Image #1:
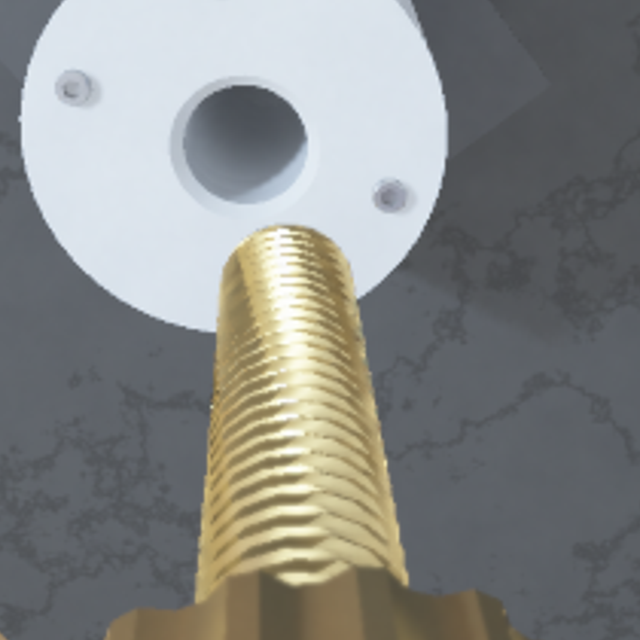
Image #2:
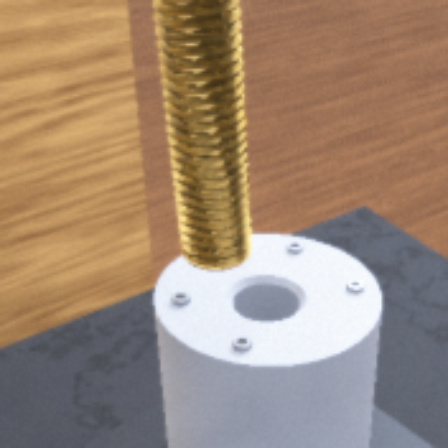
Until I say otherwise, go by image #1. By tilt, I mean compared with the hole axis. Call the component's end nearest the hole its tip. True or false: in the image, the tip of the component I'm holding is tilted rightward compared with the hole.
False
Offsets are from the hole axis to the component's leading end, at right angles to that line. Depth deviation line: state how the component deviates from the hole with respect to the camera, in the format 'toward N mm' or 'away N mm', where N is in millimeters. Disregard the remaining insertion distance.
away 12.5 mm
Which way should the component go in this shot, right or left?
It should go left.
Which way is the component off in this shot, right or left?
It's off to the right.
